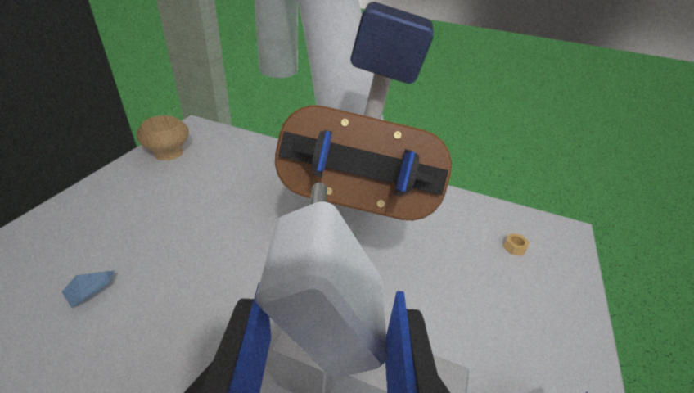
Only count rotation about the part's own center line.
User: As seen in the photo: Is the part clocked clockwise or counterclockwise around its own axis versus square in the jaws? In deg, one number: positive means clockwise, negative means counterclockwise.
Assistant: -31

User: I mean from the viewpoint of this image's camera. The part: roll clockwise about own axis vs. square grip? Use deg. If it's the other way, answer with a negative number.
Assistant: -31

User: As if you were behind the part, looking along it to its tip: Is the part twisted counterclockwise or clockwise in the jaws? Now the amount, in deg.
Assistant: counterclockwise, 31°
